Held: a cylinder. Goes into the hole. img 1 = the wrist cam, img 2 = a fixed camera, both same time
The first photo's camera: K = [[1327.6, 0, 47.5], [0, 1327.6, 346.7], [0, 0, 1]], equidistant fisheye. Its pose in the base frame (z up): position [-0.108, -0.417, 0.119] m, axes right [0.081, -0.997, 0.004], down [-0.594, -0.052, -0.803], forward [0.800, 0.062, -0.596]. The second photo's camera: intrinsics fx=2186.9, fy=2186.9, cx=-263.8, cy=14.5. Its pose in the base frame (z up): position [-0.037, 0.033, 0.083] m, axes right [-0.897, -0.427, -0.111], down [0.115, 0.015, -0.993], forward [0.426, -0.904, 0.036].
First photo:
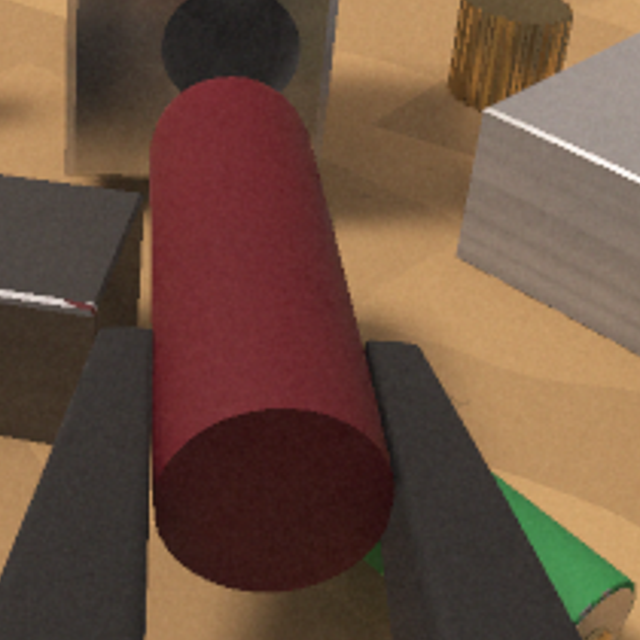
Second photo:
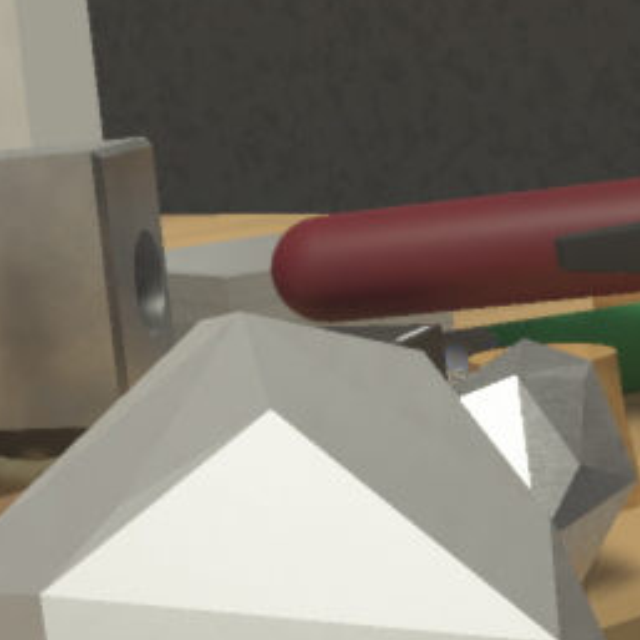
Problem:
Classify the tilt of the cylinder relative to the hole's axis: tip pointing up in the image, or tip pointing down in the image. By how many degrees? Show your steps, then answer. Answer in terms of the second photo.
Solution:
Tip at (273, 275)
50 mm back along its center line: (522, 247)
If it were straight, that would be at (523, 258)
The difference has a component of 11.0 px up in the image
At about 5.04 px/mm, that's 11.0 / 5.04 = 2.2 mm
Its tail end leans asin(2.2 / 50) = 3° that way, so its tip points down in the image
So: 3° down
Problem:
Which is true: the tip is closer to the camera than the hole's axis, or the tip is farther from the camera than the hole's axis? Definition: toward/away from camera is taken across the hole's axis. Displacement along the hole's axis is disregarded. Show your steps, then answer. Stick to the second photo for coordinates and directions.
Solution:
The second photo: tip at (273, 275), hole at (149, 281)
The first photo: tip at (226, 124), hole at (231, 49)
Let g be the gap along the axis, d the offset away from the second photo's camera, and s the offset downward in the second photo
s ≈ 0.3 mm
In the second photo it looks 25.6 mm out along the axis: 0.96 g + 0.26 d = 25.6
In the first photo it looks -1.8 mm across the axis (right is positive): 0.96 d - 0.27 s = -1.8
Solving: g = 27.2 mm, d = -1.8 mm
So: Closer
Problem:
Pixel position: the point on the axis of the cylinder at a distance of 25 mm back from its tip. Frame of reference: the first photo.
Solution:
(237, 206)
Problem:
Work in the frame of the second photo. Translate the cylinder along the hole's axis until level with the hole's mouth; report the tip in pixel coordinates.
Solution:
(147, 283)
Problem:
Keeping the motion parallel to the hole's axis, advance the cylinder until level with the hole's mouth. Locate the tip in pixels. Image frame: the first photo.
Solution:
(220, 49)
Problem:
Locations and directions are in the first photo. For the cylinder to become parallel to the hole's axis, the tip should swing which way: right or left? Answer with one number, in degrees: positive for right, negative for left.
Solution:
+2
